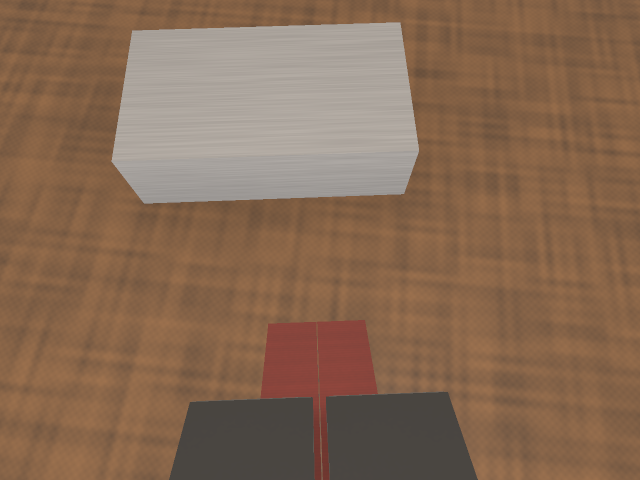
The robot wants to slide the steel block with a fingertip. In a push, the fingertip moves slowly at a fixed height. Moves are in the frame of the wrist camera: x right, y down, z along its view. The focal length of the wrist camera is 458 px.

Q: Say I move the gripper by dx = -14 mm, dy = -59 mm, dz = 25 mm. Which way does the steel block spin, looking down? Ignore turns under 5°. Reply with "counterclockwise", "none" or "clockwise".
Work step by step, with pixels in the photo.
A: The push goes from (317, 341) to (268, 111).
In the photo, it goes mostly up.
The center of mass is at (270, 113).
The push's line passes through the center of mass.
Pushing up, through the center of mass, slides it with almost no turn.
Answer: none
